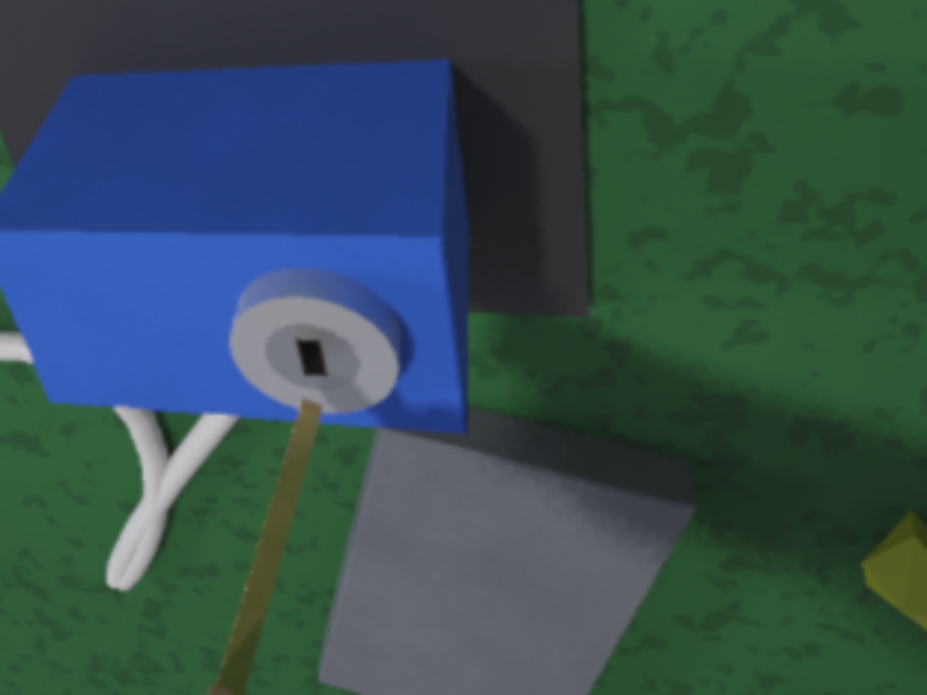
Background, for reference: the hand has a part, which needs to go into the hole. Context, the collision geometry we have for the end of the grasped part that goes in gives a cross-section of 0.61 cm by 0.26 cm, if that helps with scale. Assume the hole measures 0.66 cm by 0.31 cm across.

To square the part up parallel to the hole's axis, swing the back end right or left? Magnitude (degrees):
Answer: right, 6 degrees
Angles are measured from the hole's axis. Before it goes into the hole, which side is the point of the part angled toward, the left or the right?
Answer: It's angled toward the right.
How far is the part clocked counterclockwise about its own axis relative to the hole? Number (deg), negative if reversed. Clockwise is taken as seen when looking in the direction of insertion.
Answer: -21
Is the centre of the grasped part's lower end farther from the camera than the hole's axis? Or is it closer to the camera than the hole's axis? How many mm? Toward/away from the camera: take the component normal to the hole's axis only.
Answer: farther, 2.7 mm
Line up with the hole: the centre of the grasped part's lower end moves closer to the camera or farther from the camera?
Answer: closer
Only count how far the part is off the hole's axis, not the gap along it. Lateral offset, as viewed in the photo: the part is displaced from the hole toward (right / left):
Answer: Right
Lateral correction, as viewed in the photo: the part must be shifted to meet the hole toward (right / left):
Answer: Left
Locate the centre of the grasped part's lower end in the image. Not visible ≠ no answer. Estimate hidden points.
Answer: [311, 405]
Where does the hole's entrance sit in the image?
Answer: [311, 357]
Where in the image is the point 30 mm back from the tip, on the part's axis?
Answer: [237, 662]
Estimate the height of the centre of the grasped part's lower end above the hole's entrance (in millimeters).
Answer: 4.8 mm
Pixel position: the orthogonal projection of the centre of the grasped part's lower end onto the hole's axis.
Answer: [306, 390]
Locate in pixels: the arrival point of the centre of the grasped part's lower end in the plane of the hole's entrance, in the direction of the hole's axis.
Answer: [316, 373]
